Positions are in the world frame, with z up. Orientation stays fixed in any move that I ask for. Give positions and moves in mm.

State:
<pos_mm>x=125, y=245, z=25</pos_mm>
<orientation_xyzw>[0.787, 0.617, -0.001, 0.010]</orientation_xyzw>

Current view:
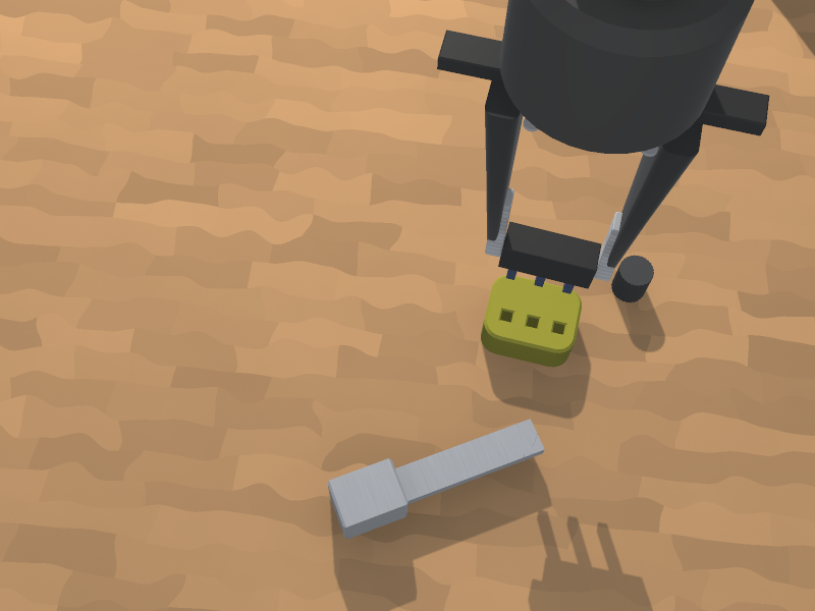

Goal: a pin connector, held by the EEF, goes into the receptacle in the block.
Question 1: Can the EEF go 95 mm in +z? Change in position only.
x=0, y=0, z=95

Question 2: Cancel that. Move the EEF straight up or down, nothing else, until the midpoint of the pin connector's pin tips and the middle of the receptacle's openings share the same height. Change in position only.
x=0, y=0, z=-37
